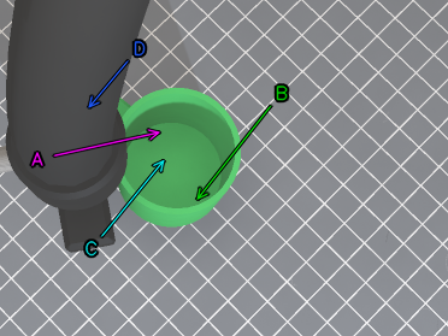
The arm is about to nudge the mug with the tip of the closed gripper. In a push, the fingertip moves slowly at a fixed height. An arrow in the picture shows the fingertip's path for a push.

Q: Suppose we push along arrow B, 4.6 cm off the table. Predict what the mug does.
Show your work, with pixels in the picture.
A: The push goes from (270, 106) to (197, 198).
In the picture, it goes mostly down.
The center of mass is at (165, 157).
The push's line passes right of the center of mass.
Pushing down, right of the center of mass, turns it clockwise.
Answer: It slides, and turns clockwise by about 45° (seen from above).
